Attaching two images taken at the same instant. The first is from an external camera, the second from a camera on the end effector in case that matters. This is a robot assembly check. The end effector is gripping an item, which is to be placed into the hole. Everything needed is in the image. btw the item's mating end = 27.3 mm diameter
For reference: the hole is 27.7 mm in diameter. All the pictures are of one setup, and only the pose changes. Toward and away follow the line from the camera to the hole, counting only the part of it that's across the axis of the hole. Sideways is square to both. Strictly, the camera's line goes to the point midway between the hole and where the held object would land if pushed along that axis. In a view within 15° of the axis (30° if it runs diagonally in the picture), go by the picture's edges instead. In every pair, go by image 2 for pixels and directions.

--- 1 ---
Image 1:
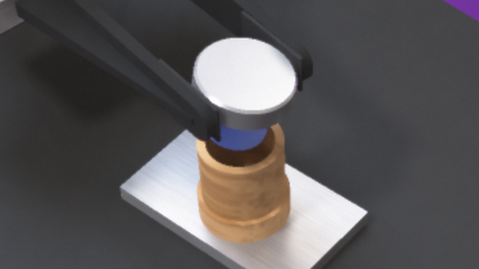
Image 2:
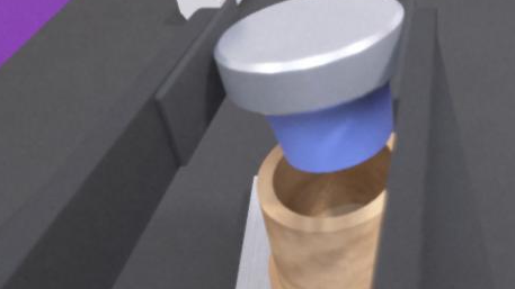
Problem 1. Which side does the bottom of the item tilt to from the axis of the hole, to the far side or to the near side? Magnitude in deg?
9.8° to the near side
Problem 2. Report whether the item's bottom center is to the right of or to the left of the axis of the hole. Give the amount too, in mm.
2.1 mm right
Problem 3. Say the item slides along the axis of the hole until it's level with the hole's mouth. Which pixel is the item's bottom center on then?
(343, 168)

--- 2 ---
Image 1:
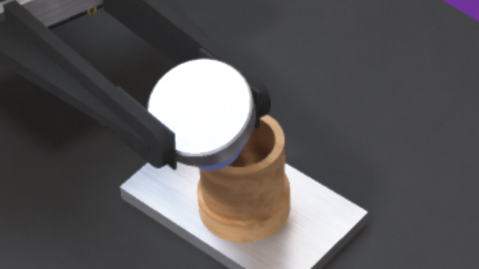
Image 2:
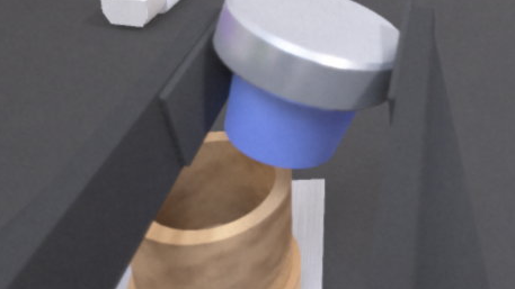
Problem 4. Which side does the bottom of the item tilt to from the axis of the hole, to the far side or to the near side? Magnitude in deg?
3.7° to the near side
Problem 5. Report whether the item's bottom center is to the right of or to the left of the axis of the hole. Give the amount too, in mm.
15.1 mm right
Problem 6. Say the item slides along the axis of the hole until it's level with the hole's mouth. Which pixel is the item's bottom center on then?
(282, 177)
